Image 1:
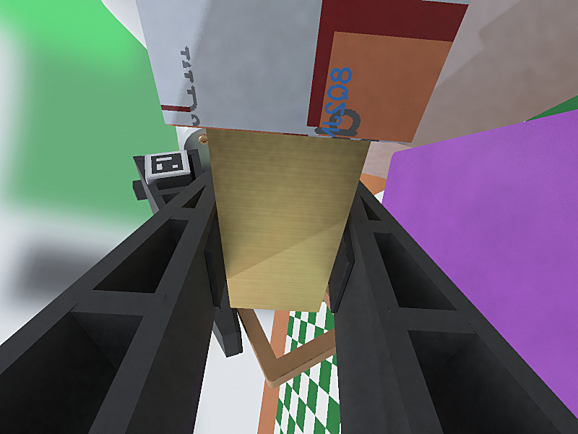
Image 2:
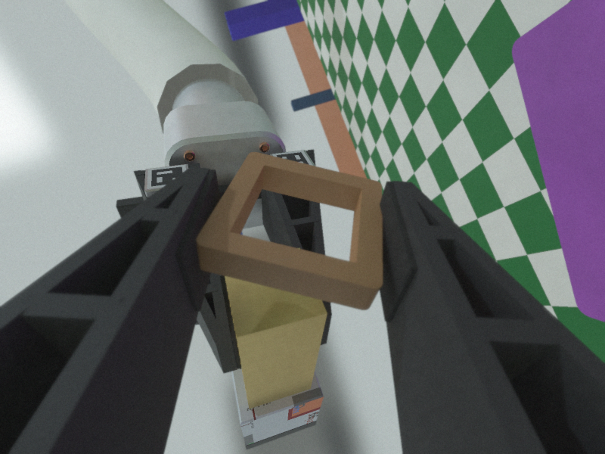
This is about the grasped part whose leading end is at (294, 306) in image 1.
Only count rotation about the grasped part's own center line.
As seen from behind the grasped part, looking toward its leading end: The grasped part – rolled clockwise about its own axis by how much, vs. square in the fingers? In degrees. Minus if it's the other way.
9
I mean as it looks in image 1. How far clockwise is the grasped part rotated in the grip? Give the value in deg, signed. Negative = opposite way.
-9
